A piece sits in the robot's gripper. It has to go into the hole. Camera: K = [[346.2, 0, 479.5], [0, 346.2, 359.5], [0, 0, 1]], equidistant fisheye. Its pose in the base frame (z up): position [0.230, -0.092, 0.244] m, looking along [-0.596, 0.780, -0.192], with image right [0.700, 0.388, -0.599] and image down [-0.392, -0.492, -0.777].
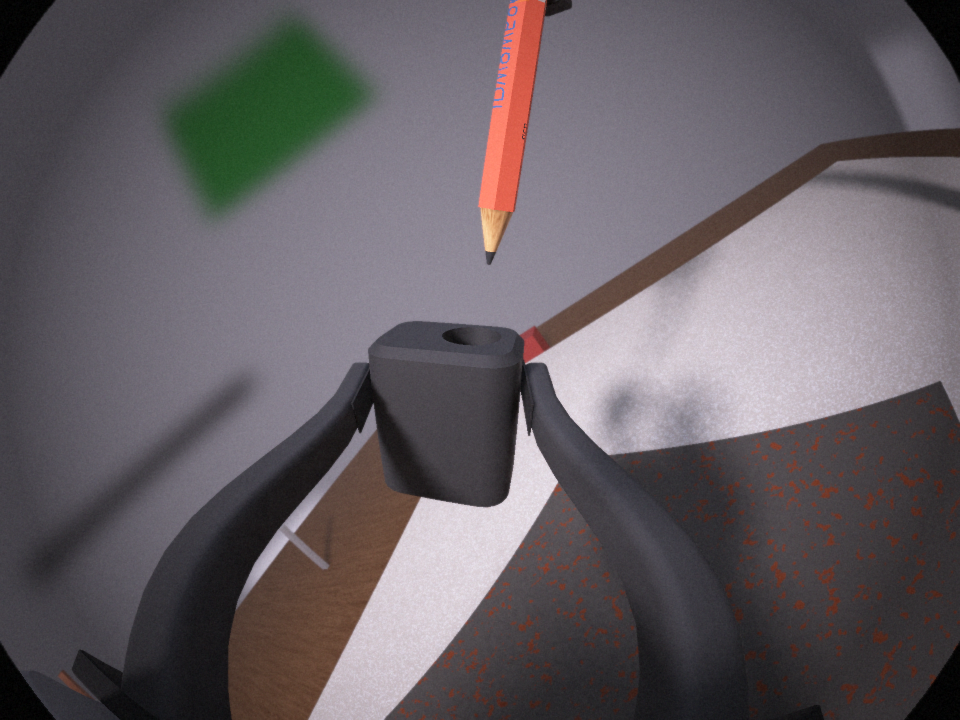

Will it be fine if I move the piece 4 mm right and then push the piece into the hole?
No. That move goes the wrong way. Swing the piece's rear end 6° left and 7° to the far side, pivoting on its leading end. Shift the piece 4 mm left. Then guide it straight in.

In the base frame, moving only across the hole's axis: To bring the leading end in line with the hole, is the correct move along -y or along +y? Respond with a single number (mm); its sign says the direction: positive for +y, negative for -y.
-2

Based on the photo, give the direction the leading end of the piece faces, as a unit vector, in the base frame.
[-0.72, -0.12, -0.69]

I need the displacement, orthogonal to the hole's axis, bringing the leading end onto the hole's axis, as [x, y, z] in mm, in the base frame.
[-2.8, -2.0, 2.6]

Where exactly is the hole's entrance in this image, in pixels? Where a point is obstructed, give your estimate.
[471, 335]

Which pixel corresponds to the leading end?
[488, 264]

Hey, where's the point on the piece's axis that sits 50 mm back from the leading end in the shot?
[515, 90]

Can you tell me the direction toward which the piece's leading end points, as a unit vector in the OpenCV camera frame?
[-0.13, 0.87, 0.47]

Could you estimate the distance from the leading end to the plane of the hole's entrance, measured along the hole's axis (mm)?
21 mm
